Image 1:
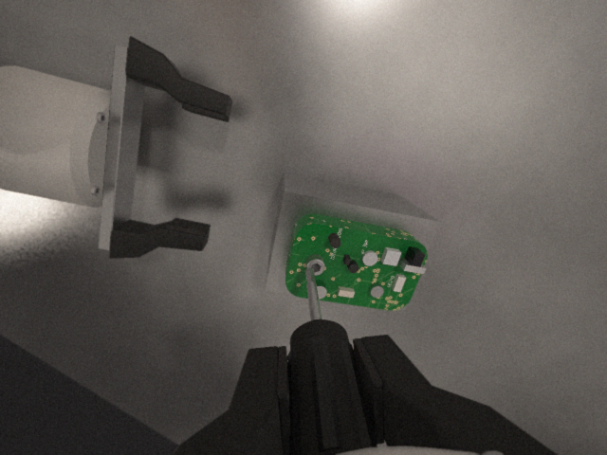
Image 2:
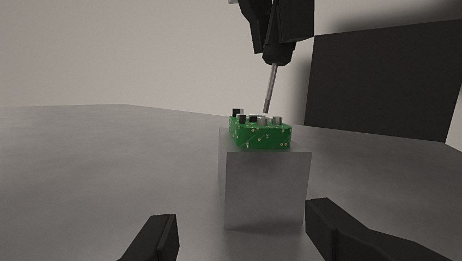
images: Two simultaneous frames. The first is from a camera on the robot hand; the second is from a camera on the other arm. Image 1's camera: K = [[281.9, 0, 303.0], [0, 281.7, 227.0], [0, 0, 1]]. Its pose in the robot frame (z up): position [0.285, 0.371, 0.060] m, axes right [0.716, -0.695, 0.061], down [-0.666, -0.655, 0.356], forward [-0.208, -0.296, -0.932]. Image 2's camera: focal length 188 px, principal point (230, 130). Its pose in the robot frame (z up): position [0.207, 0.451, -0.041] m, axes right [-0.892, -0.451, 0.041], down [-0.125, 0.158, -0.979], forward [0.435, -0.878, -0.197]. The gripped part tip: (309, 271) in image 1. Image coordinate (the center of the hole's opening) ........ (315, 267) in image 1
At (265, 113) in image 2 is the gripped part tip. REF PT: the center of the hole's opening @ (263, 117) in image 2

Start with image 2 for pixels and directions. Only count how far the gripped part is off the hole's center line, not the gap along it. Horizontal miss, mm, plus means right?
1 mm
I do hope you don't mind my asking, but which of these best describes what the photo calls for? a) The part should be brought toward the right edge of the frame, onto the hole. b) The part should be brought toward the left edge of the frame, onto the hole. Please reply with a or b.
b
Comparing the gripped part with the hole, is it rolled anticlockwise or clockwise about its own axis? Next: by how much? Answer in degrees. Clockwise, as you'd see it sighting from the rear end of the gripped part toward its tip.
Can't tell exactly from this view: somewhere between 0.0° and 29.0° anticlockwise. I'd look again from closer, or from another side.
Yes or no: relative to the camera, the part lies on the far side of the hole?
No
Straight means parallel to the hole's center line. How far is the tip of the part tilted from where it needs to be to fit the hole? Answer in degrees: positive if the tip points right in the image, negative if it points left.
-7.2°
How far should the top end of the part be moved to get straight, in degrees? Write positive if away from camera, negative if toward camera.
-4.3°
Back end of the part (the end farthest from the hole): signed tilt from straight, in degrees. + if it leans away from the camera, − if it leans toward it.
4.3°
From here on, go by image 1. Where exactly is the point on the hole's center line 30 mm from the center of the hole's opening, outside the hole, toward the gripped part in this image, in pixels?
(324, 306)
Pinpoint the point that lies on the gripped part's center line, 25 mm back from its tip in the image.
(315, 311)
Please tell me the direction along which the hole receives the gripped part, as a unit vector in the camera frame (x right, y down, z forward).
[-0.06, -0.36, 0.93]
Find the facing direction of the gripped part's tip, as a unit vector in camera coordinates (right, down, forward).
[-0.06, -0.49, 0.87]
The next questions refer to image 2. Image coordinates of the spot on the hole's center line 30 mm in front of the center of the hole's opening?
(266, 76)
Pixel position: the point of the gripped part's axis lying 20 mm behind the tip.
(270, 85)
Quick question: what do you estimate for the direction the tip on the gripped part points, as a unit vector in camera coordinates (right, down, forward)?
[-0.18, 0.97, 0.14]
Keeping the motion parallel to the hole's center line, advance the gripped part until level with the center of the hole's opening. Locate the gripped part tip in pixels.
(264, 117)
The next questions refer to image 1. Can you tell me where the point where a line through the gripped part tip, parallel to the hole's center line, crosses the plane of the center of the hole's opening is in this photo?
(309, 267)
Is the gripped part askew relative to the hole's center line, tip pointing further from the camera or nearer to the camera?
nearer
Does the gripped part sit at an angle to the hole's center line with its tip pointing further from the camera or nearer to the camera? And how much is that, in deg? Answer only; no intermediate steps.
8.3° nearer
